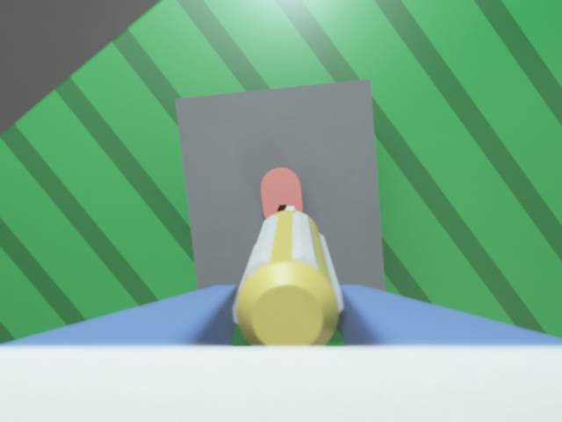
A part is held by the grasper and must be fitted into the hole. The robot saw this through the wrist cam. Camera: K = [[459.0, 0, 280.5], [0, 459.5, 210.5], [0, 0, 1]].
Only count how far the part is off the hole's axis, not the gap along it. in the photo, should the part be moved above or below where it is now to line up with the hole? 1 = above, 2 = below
2
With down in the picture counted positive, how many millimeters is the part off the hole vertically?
-4.4 mm
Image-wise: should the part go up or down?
Down
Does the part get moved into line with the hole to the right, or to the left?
left
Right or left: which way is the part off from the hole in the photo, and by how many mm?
Right, 3.8 mm
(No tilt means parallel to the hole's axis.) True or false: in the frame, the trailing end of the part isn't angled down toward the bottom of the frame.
False
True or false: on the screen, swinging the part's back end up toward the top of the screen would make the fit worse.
False
